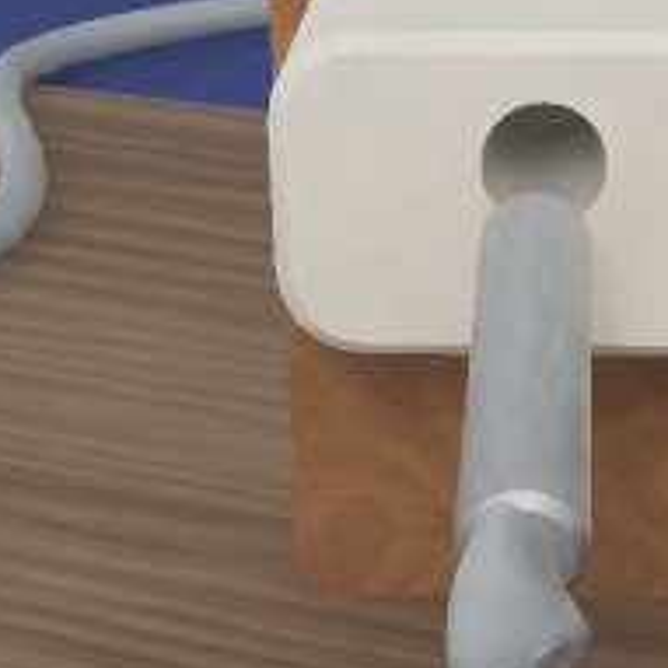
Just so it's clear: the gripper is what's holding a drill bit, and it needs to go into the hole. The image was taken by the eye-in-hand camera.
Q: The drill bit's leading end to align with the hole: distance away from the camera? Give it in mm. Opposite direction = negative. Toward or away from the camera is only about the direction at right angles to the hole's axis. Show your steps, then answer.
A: Leading end at (535, 240), hole at (543, 165)
Gap along the axis ≈ 9.7 mm
Pushed straight in, it lands at (537, 201)
Its miss has a component of 36.1 px away from the camera
Scale that way ≈ 12.55 px/mm
Offset = 36.1 / 12.55 = 2.9 mm
Answer: -2.9

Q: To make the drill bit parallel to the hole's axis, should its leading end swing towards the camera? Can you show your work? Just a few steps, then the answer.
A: If it were straight, the drill bit would be seen about 18° from end-on
It's seen about 25° from end-on
Its tail end leans 25 - 18 = 7° away from the camera, so its leading end points towards the camera
Answer: no

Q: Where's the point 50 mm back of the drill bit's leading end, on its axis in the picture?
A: (519, 609)

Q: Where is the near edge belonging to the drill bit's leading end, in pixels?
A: (537, 198)

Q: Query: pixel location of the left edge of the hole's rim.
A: (480, 163)

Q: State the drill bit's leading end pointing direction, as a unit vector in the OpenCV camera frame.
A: [0.03, -0.59, 0.81]

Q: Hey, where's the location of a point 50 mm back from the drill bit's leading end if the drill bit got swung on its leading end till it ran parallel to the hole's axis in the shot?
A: (523, 515)

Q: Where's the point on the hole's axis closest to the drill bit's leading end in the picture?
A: (542, 202)
